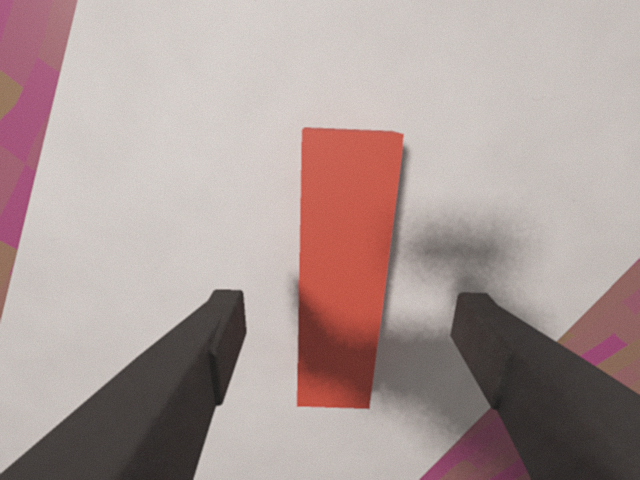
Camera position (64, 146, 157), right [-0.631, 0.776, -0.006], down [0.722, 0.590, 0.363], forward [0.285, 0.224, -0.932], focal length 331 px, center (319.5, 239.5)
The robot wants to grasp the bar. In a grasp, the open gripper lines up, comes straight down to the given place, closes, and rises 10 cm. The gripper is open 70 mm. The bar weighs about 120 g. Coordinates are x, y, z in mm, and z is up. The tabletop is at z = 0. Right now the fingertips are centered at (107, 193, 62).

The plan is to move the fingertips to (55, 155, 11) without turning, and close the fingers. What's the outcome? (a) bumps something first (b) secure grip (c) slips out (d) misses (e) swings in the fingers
c

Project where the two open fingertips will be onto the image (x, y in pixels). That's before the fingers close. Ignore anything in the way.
(266, 107) and (437, 109)

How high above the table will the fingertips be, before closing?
11 mm

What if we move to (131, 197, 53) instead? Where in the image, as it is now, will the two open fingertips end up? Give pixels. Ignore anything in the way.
(223, 345) and (404, 347)

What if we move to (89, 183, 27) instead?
(267, 221) and (436, 223)

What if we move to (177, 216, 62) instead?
(196, 453) and (365, 455)

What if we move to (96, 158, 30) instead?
(206, 198) and (384, 201)

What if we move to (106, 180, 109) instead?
(140, 411) and (503, 416)

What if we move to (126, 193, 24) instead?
(240, 292) and (393, 294)

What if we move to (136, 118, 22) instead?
(79, 207) and (244, 209)

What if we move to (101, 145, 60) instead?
(127, 208) and (356, 210)
